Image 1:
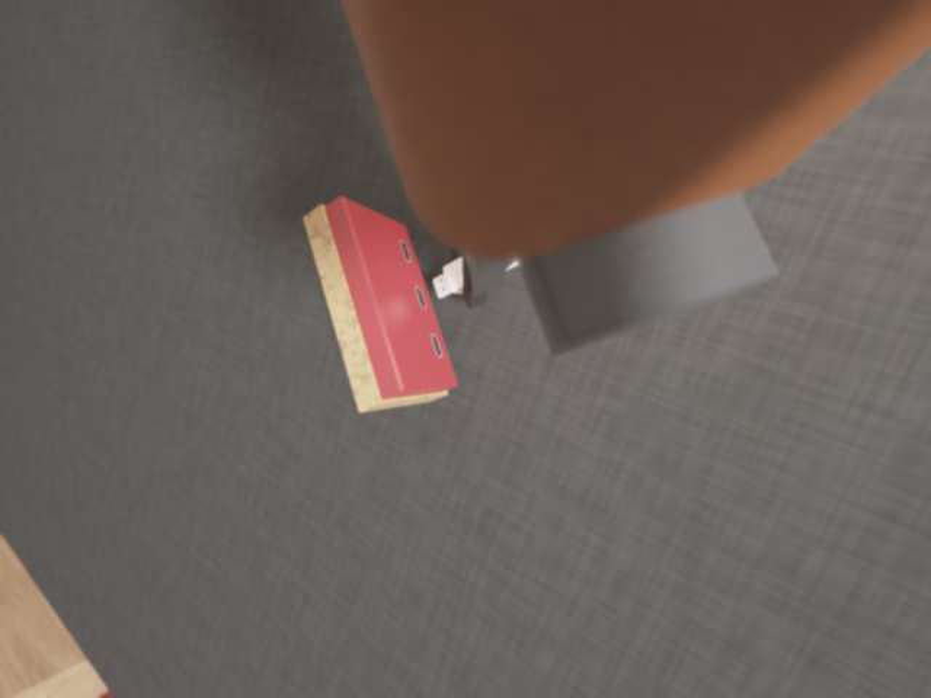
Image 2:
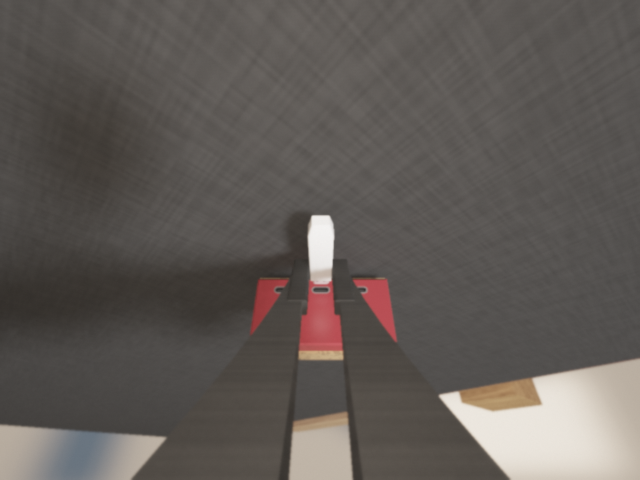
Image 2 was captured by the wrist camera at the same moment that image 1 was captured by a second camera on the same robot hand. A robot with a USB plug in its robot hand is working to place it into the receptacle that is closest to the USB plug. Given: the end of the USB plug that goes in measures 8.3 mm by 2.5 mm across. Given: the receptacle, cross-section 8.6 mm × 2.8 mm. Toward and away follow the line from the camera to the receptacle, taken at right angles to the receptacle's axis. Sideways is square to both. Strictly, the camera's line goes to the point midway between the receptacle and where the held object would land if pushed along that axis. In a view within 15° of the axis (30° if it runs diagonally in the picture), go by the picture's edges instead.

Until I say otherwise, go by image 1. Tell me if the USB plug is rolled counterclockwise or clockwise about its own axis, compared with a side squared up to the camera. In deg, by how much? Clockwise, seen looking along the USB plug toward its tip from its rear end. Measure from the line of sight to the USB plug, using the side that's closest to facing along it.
Can't tell exactly from this view: probably between 34.0° clockwise and 1.0° clockwise. A closer look or another angle would help.

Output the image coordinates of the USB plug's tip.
(437, 288)

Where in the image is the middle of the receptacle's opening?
(420, 297)

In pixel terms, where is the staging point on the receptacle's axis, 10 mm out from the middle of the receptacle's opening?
(440, 287)

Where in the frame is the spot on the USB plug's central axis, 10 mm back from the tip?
(457, 277)

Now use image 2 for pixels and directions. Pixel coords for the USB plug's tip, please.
(320, 282)

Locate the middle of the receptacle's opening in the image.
(320, 289)

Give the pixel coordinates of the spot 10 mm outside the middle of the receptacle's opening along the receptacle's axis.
(320, 280)

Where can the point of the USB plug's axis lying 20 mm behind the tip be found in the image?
(320, 260)

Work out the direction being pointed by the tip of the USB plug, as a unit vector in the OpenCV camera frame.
[0.00, 0.61, 0.80]

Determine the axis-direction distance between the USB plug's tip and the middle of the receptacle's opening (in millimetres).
8.2

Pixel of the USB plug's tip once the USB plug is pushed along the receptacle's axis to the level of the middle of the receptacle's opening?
(320, 289)

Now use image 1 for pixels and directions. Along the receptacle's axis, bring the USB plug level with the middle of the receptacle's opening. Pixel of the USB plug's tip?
(420, 297)
